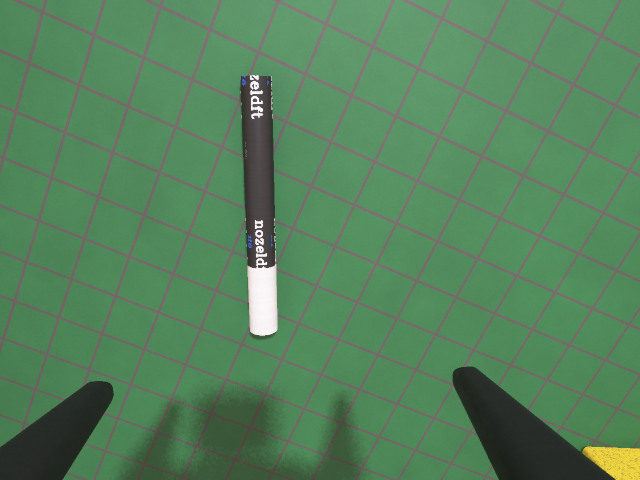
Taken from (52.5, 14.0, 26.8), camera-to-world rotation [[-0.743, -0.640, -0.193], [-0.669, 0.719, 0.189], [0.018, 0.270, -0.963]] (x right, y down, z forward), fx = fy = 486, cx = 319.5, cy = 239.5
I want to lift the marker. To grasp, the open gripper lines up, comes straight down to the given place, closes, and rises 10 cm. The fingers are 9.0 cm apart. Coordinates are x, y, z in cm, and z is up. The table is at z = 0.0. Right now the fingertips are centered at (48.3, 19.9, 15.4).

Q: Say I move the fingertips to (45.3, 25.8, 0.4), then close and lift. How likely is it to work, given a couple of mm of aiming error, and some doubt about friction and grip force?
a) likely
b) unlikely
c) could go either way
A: b

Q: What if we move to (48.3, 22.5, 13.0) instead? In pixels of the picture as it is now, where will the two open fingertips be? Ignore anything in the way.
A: (94, 401) and (374, 390)

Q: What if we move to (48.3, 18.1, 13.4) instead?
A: (174, 313) and (476, 301)

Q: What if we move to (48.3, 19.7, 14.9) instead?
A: (122, 377) and (451, 364)

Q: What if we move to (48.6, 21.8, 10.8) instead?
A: (124, 346) and (372, 337)
